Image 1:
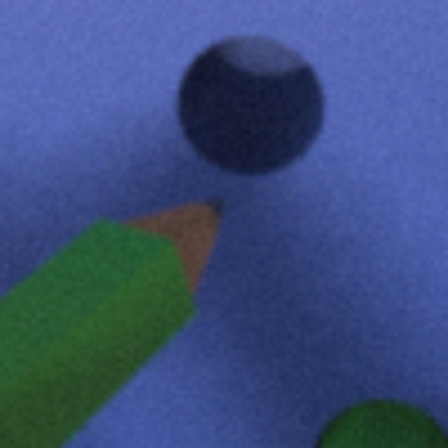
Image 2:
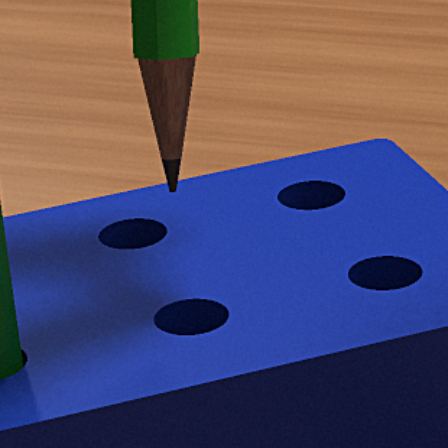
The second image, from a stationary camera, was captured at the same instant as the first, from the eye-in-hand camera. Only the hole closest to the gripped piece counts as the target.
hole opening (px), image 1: (250,105)
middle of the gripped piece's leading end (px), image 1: (220,203)
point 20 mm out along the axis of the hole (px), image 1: (237,183)
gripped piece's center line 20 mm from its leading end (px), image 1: (130,285)
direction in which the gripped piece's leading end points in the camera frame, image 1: [0.46, -0.20, 0.86]
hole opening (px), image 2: (191,316)
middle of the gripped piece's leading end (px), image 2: (172,191)
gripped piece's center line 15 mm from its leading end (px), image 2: (168,95)
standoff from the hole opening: 21.5 mm
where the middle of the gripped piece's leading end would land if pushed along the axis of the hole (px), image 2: (184,313)
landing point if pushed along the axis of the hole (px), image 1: (235,118)
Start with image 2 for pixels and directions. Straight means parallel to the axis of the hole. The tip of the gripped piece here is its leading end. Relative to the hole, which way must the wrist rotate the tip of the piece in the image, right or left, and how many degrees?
Right, 2.8 degrees
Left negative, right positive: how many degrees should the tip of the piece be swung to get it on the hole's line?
2.8°
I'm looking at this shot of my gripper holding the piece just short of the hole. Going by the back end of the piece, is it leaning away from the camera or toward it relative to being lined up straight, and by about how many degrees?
Away from the camera, 14.2°
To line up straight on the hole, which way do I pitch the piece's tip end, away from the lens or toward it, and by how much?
Away from the lens, 14.2°
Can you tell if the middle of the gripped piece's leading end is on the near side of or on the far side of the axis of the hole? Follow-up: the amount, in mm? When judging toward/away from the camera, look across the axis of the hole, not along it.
far side, 1.3 mm
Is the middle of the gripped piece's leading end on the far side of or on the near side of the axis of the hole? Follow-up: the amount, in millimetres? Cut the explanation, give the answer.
far side, 1.3 mm
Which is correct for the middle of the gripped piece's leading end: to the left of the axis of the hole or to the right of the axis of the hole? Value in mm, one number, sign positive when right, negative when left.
-1.0
